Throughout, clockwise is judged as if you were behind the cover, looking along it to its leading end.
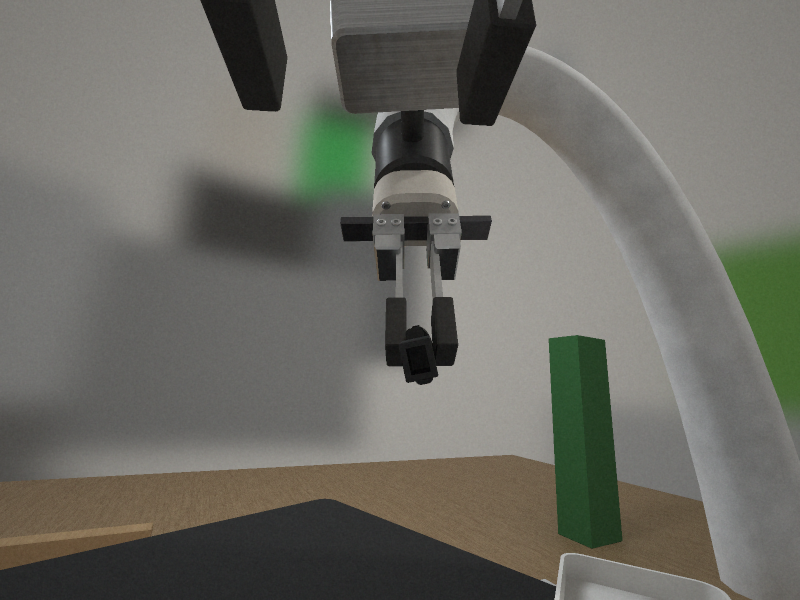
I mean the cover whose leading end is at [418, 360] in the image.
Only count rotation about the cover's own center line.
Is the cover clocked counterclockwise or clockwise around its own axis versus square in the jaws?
Clockwise
